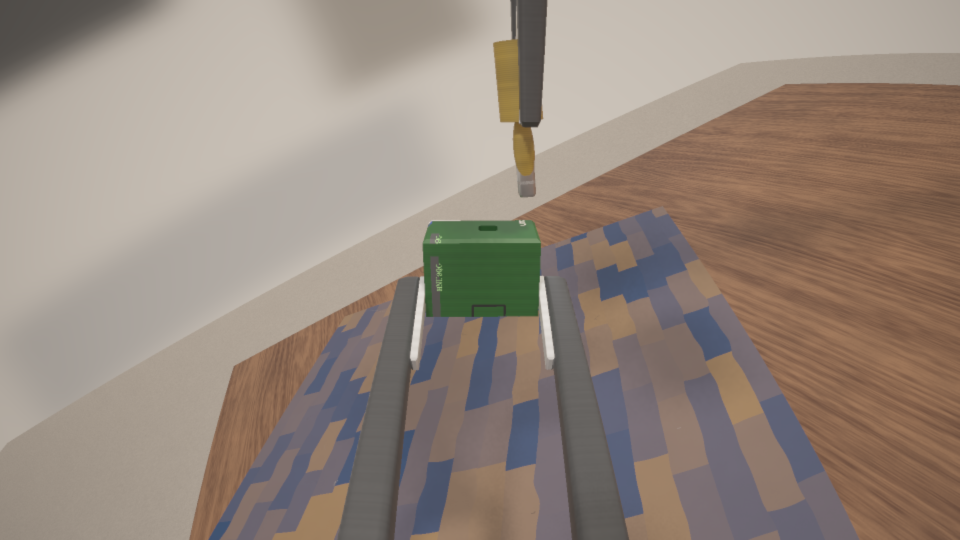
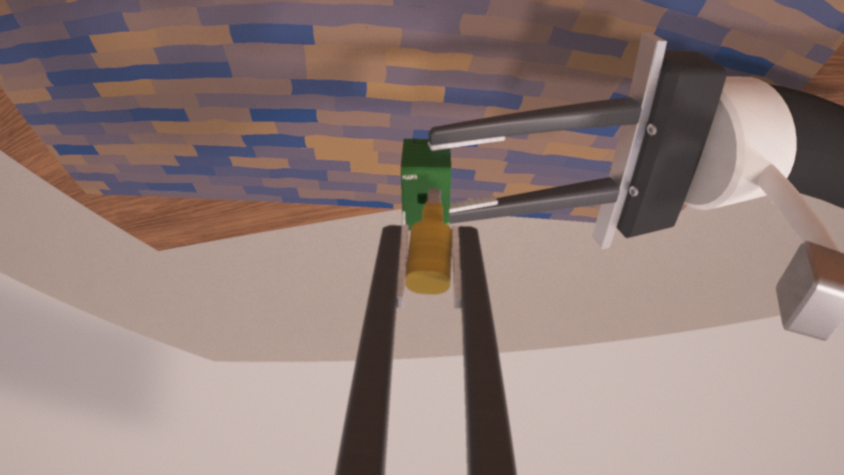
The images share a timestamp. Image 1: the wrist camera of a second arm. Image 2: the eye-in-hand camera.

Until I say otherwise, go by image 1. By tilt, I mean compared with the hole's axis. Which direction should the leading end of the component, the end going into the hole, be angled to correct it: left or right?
left

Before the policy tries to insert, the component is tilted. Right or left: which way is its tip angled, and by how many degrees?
Right, 5 degrees

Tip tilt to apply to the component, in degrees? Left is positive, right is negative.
+5°

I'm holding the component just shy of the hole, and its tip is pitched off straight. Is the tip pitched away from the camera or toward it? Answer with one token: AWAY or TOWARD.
TOWARD

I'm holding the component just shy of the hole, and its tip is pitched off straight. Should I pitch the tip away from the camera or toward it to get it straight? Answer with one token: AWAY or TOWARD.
AWAY

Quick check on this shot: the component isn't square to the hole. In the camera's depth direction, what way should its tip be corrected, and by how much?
Away from the camera, 3°

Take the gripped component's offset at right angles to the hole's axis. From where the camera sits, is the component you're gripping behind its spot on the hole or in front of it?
In front

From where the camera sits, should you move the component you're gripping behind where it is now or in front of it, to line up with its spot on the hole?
Behind

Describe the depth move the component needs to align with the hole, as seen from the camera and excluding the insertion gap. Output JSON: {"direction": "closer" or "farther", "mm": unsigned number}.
{"direction": "farther", "mm": 3.3}

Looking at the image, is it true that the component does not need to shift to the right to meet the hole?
Yes

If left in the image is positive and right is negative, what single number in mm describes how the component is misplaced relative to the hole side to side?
-10.2 mm

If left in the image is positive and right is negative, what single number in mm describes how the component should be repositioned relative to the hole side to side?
+10.2 mm
